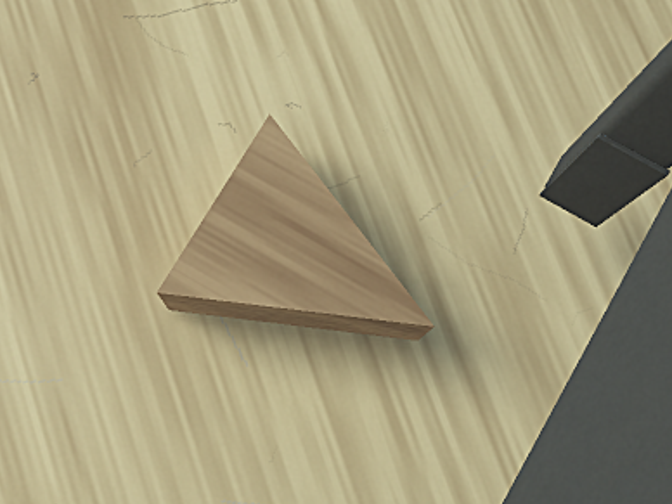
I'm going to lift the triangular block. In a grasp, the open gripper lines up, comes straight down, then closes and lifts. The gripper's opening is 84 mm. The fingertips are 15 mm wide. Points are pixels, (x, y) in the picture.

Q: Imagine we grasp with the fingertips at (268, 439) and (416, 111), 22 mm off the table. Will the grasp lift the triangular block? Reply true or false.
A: false
